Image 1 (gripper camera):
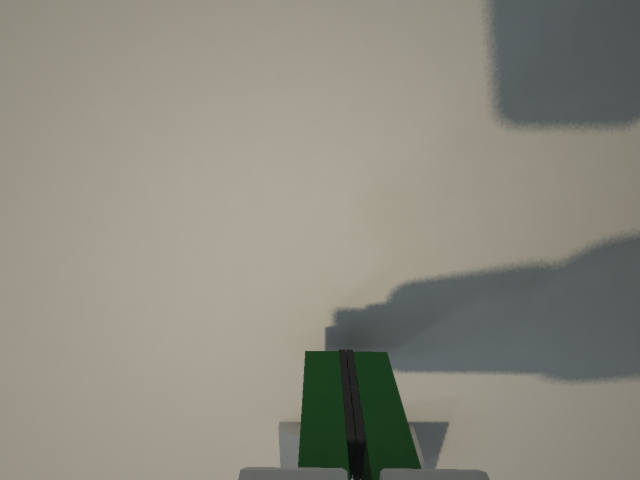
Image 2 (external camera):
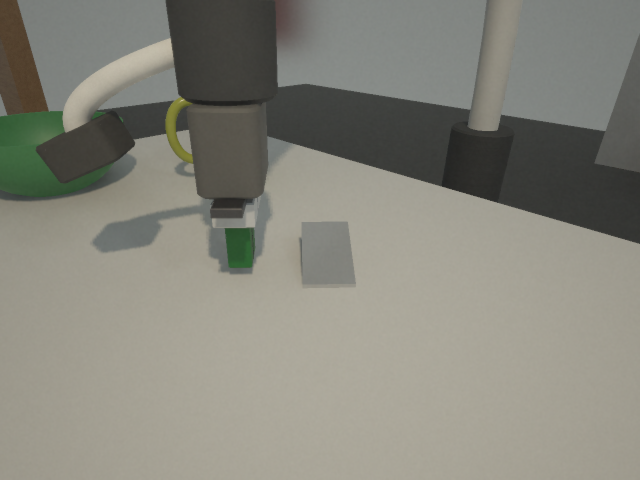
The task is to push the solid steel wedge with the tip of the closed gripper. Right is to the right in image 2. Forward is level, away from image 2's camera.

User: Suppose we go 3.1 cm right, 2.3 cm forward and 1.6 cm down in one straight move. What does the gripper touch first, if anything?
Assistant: The table
